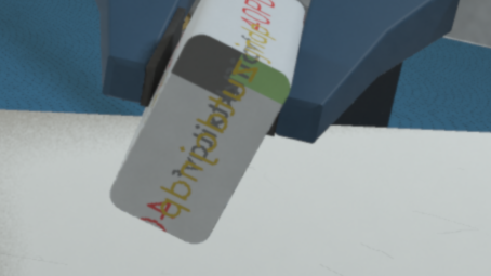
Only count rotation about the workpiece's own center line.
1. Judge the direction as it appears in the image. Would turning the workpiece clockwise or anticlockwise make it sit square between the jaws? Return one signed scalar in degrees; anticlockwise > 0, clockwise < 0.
15
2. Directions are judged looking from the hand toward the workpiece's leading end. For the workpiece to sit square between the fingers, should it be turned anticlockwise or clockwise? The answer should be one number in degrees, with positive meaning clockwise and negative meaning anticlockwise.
15
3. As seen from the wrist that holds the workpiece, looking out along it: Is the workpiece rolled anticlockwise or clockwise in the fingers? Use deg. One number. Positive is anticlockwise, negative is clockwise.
15
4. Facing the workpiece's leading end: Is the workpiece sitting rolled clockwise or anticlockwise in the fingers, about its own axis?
Clockwise
